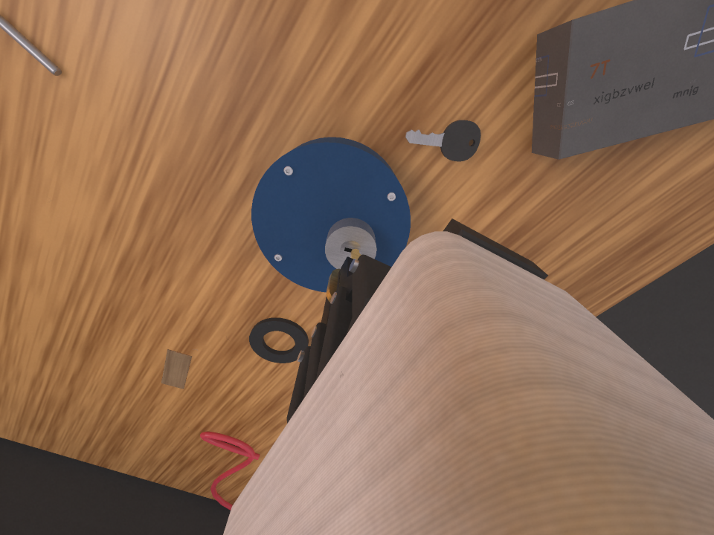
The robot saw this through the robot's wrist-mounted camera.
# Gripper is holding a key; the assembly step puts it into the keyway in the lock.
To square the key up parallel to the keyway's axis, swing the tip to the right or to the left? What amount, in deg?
0°
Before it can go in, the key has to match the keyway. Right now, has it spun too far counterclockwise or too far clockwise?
clockwise
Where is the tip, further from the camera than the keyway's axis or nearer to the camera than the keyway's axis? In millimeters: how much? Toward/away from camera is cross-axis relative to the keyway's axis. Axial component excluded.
Nearer, 0.9 mm
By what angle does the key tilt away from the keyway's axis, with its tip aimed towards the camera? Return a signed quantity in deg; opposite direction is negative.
+2
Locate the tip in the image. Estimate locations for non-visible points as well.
(357, 250)
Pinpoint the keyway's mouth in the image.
(350, 250)
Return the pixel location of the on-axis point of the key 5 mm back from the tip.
(356, 254)
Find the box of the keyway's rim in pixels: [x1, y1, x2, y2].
[344, 247, 357, 253]
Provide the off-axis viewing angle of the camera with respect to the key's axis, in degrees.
29°
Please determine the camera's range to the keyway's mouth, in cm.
16.0 cm
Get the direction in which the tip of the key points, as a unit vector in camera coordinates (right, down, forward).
[0.01, -0.53, 0.85]
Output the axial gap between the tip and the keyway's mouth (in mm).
1.8 mm
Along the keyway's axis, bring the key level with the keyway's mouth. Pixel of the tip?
(357, 249)
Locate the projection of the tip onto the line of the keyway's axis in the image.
(350, 251)
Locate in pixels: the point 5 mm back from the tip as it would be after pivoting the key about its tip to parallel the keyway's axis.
(357, 254)
